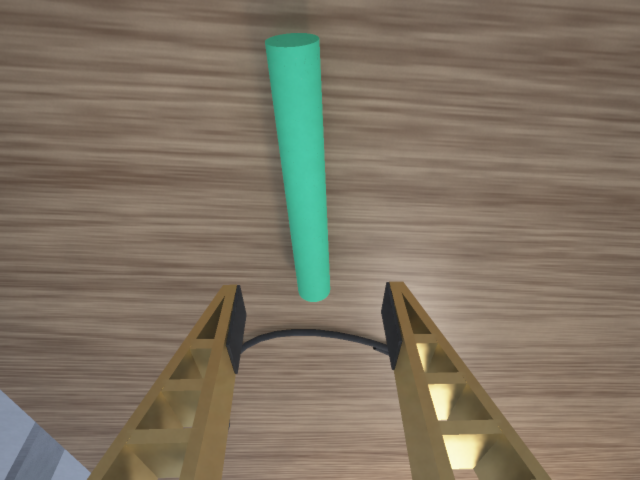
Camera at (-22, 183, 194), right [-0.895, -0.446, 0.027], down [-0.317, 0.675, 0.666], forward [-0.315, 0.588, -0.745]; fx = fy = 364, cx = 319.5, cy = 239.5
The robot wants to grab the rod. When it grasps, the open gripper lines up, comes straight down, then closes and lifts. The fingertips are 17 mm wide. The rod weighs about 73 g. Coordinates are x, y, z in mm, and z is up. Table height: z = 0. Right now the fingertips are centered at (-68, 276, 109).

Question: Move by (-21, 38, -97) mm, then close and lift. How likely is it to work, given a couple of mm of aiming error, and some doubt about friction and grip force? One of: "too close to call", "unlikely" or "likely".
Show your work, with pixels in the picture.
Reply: Open fingertips: (274, 223) and (354, 222)
Their height above the table: 12 mm
Way in: clear.
The fingers overlap it by 12 mm from their tips.
Width at the pads: 25 mm
Once gripped, the pads press on it about 5° from head-on.
Weight: about 73 g
Center of mass: (306, 196), 20 mm horizontally from the middle of where it's gripped
The pads can hold that.
Answer: likely
